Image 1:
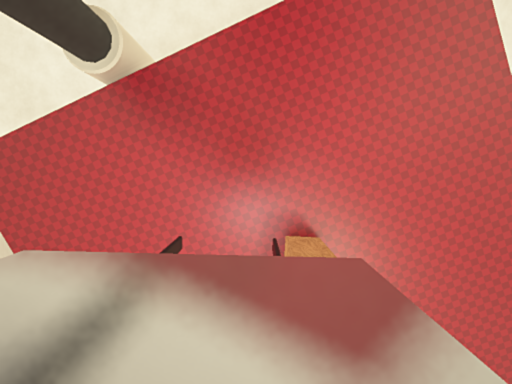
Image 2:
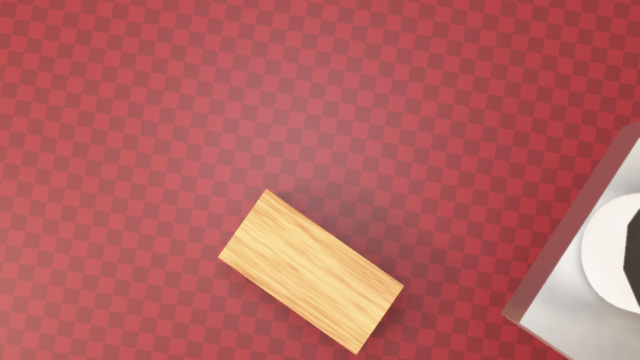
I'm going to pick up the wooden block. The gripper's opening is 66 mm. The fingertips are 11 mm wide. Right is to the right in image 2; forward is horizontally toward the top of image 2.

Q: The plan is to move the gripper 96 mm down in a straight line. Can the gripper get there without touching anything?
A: Yes.
